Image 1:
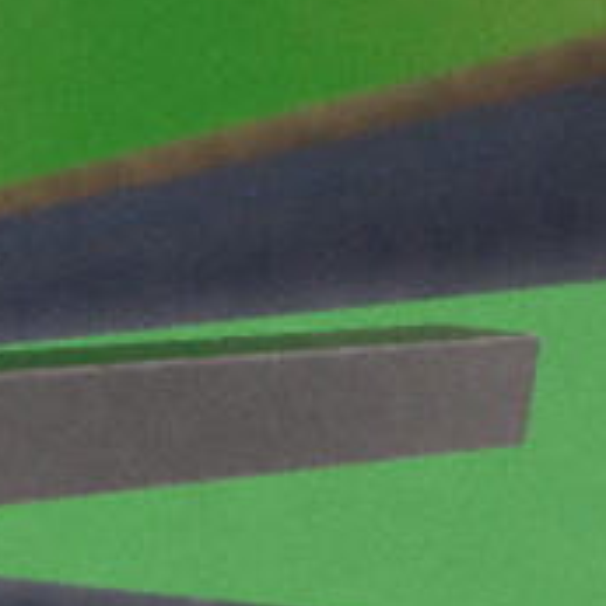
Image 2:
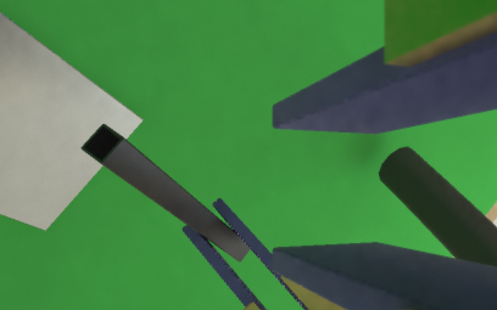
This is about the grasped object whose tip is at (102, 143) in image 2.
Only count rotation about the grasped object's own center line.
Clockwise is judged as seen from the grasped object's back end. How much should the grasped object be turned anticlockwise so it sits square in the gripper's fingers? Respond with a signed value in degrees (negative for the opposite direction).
11

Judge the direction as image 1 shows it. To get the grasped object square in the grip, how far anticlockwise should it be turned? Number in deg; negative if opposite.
11

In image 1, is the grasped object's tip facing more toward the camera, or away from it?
away
